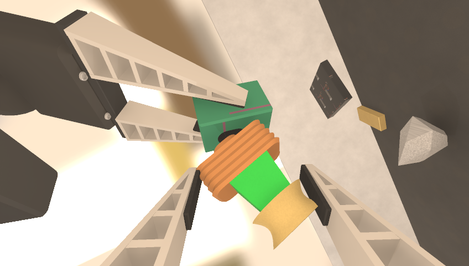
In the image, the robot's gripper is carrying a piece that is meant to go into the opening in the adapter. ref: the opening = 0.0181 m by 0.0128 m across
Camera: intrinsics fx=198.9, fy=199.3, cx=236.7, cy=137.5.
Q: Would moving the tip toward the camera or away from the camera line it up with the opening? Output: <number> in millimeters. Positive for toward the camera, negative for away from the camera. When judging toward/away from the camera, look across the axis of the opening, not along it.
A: -0.9

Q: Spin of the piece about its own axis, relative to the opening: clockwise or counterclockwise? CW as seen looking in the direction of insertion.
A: counterclockwise

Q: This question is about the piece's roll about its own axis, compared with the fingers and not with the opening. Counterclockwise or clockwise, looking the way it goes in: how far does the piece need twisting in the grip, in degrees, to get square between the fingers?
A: clockwise, 14 degrees

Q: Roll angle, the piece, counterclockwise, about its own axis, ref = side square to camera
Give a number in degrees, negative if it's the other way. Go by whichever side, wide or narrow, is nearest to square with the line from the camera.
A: -6

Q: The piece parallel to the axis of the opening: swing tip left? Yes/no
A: no

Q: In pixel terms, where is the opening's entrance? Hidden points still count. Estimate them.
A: [232, 136]

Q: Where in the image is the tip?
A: [225, 144]

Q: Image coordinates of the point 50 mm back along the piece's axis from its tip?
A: [286, 212]

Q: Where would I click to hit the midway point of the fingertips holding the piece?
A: [250, 172]

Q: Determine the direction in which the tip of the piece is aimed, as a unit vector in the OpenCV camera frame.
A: [-0.62, -0.63, 0.47]

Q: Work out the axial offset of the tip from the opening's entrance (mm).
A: 5.0 mm

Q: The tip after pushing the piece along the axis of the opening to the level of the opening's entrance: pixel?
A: [223, 138]
